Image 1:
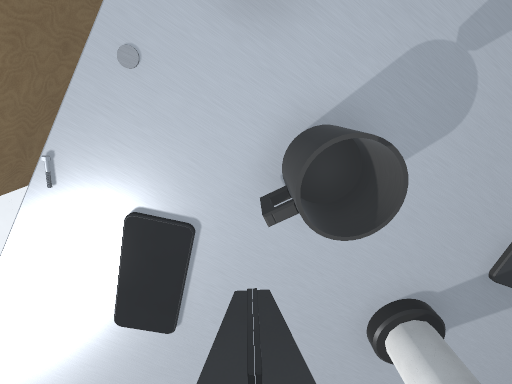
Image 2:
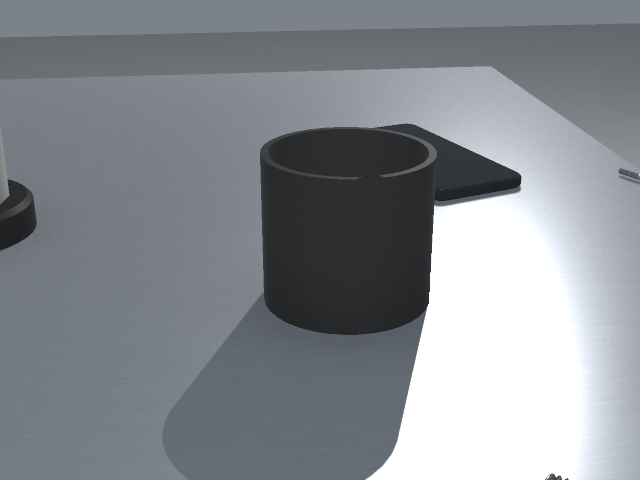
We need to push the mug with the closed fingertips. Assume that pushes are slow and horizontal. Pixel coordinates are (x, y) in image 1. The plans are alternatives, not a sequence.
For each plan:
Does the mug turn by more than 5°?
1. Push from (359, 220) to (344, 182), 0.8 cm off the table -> Yes.
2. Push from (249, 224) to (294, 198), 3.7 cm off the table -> No.
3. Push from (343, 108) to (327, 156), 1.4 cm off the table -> No.
